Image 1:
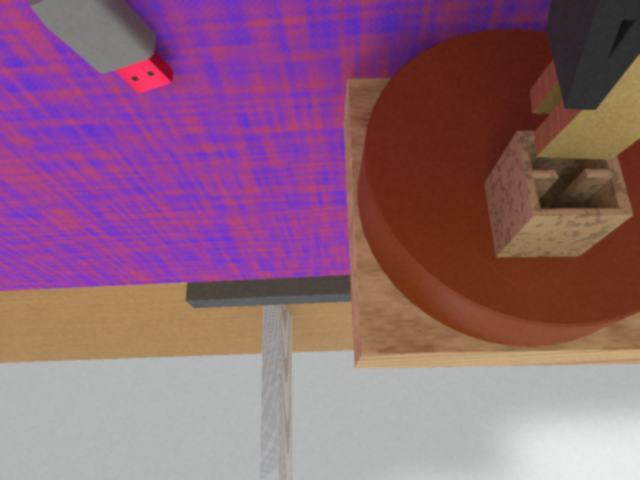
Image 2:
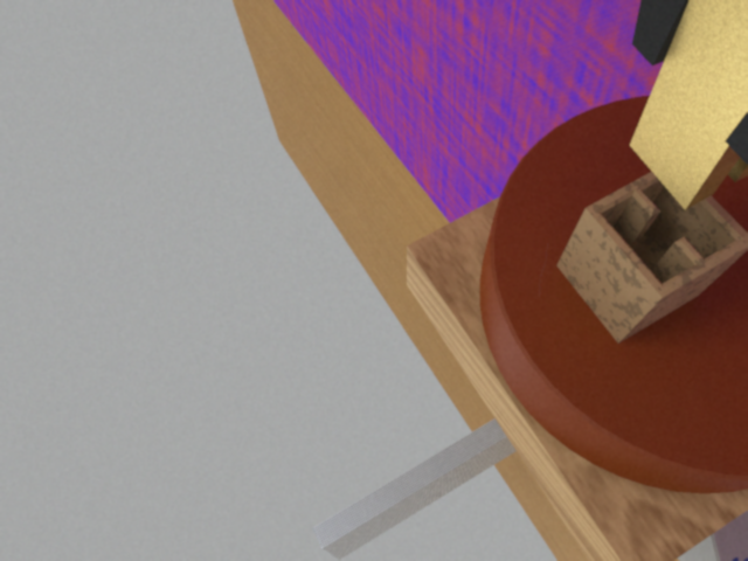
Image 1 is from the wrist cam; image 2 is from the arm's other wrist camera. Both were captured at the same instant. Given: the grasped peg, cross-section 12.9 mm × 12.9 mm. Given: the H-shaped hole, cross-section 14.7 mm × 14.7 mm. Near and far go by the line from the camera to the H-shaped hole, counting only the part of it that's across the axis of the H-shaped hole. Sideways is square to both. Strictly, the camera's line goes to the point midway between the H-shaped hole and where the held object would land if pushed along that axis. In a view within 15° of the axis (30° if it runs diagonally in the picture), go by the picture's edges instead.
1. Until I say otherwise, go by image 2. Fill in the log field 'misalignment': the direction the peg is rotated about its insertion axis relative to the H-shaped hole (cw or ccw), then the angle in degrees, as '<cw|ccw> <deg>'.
cw 3
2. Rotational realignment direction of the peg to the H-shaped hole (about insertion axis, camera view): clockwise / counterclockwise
counterclockwise
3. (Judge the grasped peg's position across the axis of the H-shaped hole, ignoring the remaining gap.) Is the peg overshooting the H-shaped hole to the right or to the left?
left
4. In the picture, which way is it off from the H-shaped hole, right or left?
left
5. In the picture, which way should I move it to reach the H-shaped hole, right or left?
right
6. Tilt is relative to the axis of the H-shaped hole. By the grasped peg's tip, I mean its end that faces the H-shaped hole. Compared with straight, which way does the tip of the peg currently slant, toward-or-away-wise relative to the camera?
Away from the camera
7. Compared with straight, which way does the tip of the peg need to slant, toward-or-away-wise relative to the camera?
Toward the camera
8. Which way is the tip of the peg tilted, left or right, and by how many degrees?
Right, 2 degrees
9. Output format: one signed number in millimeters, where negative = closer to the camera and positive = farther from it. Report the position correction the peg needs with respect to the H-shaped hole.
-5
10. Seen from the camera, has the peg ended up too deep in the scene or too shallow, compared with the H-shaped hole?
Too deep
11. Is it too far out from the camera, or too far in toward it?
Too far out from the camera, 5 mm.
